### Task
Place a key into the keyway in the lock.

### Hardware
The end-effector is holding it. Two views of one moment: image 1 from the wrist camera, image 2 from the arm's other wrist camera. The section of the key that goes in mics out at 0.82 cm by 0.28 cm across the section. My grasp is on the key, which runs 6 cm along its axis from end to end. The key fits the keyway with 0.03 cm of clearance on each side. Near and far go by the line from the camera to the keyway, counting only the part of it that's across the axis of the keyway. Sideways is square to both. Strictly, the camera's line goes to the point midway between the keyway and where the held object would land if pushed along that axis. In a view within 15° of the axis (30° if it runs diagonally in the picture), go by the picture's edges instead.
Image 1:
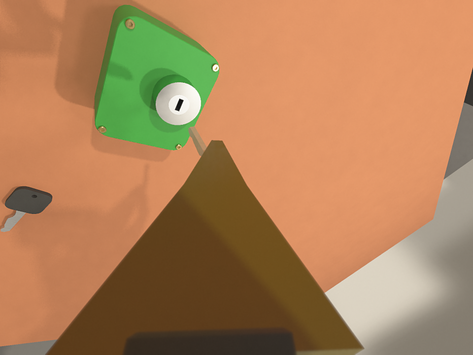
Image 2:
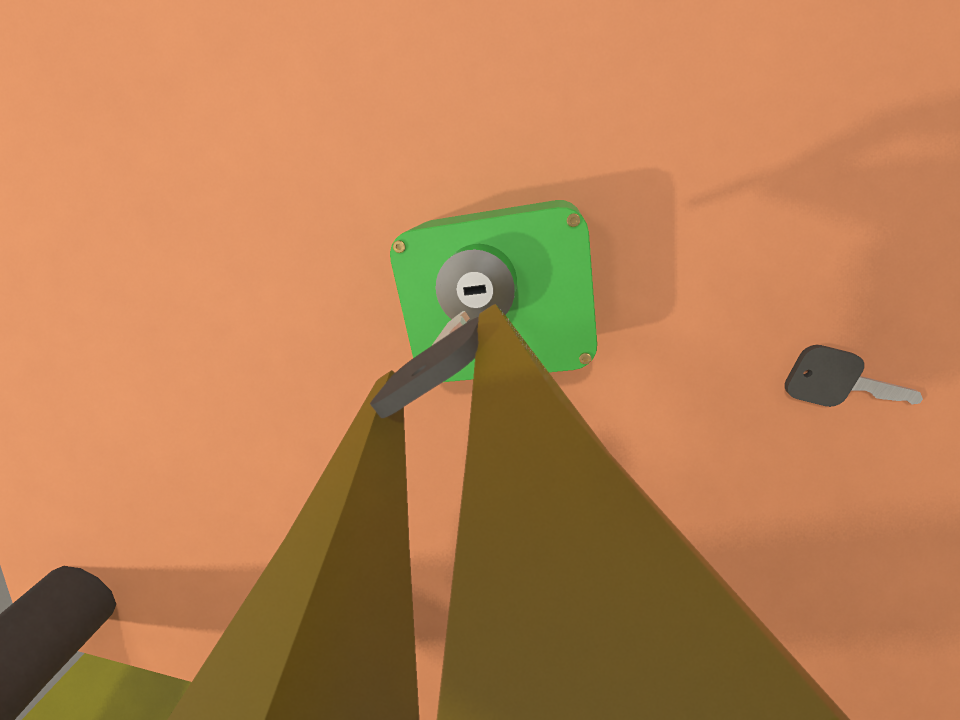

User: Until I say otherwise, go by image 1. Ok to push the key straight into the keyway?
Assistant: No. Tilt the key's rear end 4° nearer to the camera, pivoting on its tip. Twist it 26° clockwise, as seen from its rear end. Shift the key 0.8 mm to the right. Then guide it straight in.
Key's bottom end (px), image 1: (190, 129)
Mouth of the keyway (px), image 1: (179, 105)
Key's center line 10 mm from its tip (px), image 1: (196, 139)
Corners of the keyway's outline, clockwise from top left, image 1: (179, 98), (183, 100), (179, 111), (174, 109)
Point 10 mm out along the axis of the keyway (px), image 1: (182, 111)
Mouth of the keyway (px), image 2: (474, 290)
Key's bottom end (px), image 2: (462, 316)
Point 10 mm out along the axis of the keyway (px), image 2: (470, 296)
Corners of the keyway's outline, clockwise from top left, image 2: (462, 287), (485, 284), (486, 292), (464, 295)
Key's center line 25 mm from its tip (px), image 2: (448, 338)
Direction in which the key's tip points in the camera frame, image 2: [0.12, -0.33, 0.94]
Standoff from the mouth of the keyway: 32.0 mm
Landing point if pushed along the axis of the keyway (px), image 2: (476, 291)
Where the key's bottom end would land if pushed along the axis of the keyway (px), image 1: (178, 105)
